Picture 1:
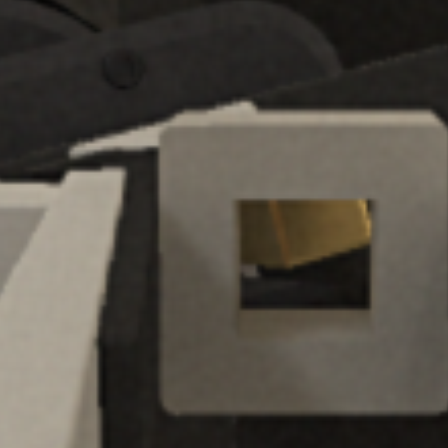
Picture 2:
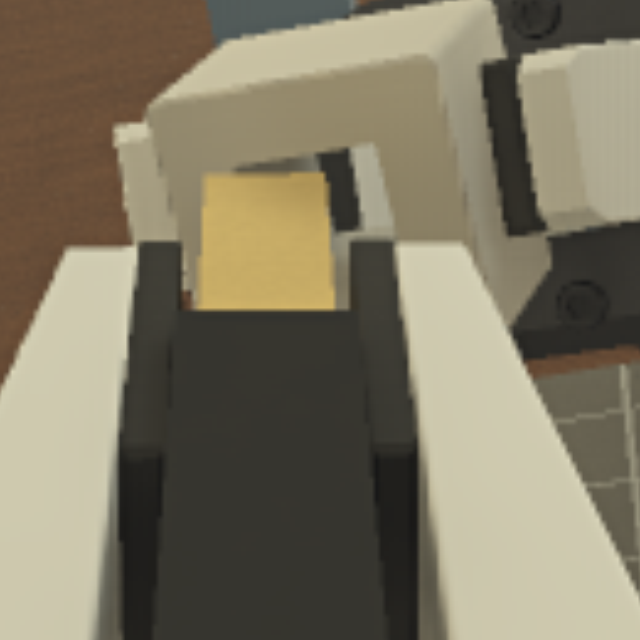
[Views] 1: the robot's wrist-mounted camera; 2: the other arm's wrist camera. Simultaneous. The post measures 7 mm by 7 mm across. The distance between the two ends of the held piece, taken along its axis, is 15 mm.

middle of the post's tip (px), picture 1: [320, 208]
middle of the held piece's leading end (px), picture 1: [305, 245]
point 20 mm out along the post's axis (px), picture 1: [407, 209]
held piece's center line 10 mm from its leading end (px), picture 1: [305, 260]
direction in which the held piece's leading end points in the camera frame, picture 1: [0.02, -0.08, 1.00]
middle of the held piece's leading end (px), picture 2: [320, 226]
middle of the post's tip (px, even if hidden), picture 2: [265, 228]
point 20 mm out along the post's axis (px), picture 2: [264, 130]
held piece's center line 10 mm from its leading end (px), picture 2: [363, 180]
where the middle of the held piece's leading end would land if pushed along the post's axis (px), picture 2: [322, 256]
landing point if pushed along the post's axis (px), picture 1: [283, 243]

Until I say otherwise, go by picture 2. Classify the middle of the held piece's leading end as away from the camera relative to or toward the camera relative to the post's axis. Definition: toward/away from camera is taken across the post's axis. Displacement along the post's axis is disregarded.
away

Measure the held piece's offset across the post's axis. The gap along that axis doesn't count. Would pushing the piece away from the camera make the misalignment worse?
Yes

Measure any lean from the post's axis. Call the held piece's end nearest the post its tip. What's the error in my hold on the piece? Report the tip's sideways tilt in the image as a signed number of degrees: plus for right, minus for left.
-16.7°

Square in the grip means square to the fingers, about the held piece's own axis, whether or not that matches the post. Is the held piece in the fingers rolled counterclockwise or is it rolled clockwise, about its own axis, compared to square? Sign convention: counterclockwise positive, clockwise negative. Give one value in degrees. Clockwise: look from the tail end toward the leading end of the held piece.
0.0

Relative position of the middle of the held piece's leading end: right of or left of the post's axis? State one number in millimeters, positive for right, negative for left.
3.3

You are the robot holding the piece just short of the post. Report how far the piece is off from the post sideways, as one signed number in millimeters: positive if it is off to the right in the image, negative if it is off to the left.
+3.3 mm

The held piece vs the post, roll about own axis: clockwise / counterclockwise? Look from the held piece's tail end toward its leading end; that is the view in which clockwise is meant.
clockwise
